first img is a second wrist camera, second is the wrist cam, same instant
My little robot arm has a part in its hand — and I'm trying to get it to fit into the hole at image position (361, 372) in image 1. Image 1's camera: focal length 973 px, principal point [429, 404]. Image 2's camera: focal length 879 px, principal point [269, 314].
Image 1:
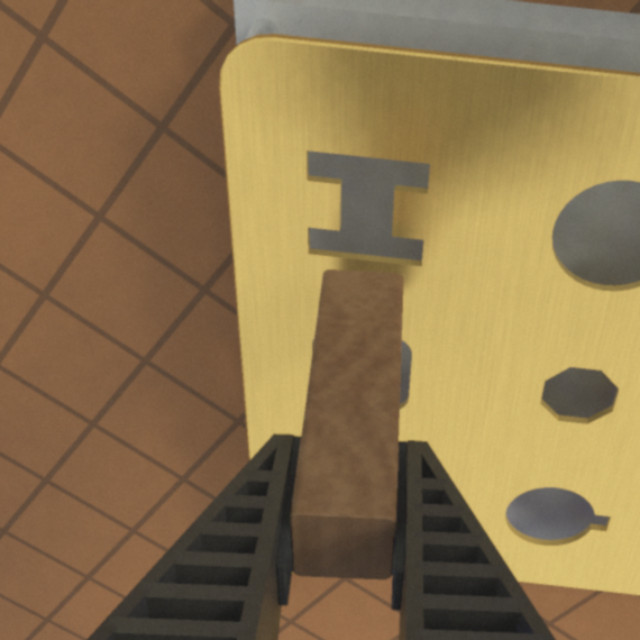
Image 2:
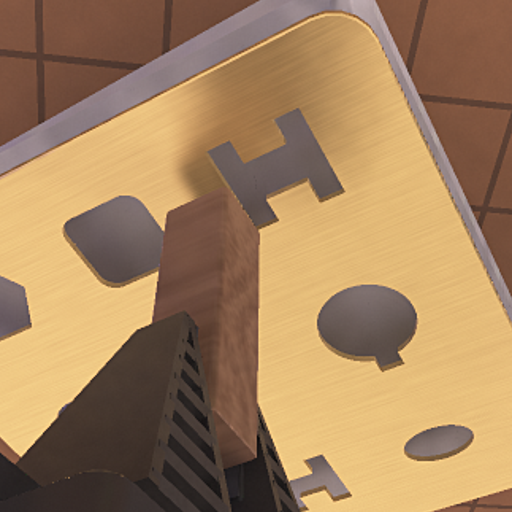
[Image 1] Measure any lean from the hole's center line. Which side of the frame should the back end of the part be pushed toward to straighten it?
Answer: Left
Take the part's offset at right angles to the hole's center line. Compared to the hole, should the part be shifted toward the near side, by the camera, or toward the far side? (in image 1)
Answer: Toward the far side, 26 mm.
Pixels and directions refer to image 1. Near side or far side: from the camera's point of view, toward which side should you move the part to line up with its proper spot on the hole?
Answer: Far side
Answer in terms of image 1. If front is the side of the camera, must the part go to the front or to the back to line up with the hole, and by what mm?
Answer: To the back, 26 mm.
